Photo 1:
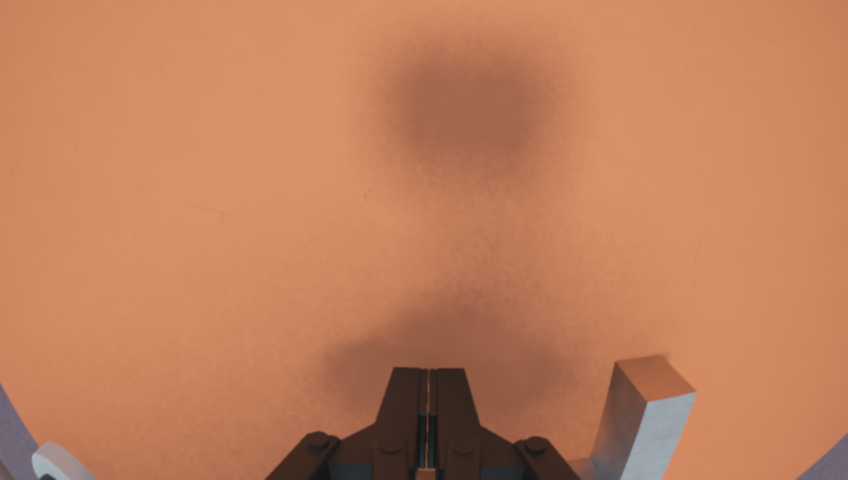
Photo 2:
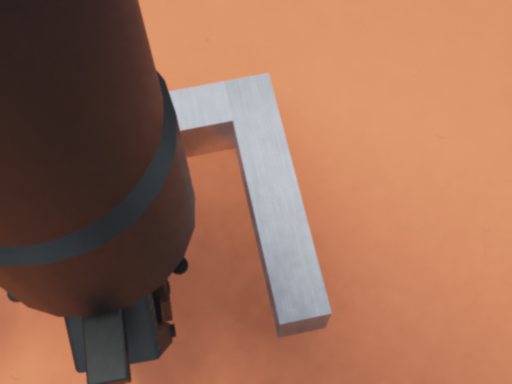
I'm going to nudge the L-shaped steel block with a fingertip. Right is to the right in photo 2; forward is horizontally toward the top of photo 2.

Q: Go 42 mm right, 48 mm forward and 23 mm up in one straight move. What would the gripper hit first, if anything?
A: Nothing
